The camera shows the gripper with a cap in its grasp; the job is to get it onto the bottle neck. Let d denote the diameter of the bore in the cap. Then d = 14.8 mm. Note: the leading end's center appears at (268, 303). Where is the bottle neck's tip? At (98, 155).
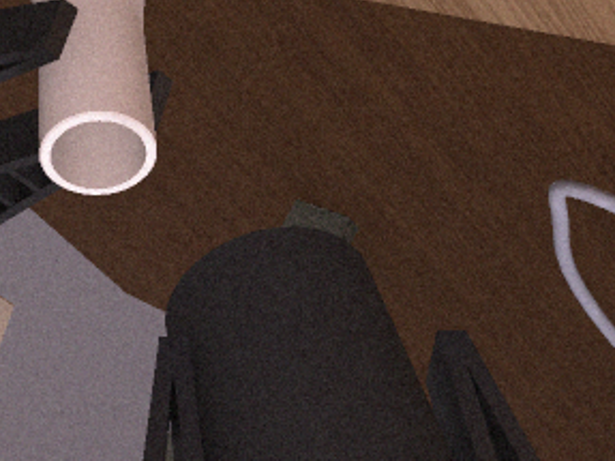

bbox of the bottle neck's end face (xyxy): [39, 112, 156, 196]
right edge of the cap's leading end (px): (370, 282)
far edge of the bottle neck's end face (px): (104, 195)
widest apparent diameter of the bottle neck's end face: 117 px
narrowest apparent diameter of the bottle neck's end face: 83 px
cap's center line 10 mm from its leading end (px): (300, 394)
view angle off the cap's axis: 50 degrees
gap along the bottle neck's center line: 23.3 mm
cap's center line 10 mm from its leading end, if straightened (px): (286, 400)
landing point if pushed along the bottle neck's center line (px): (234, 120)
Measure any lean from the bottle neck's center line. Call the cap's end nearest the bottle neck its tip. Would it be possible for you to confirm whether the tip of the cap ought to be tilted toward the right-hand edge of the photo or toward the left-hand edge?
It ought to be tilted toward the right-hand edge.
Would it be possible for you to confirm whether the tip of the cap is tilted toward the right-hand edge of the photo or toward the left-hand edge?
It is tilted toward the left-hand edge.
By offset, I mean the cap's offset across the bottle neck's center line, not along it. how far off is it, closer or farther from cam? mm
closer, 3.1 mm
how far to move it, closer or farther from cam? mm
farther, 3.1 mm
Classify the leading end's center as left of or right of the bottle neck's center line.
right
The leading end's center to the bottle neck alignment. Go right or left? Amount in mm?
15.1 mm left
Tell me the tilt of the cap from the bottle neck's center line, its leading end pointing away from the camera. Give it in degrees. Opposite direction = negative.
3
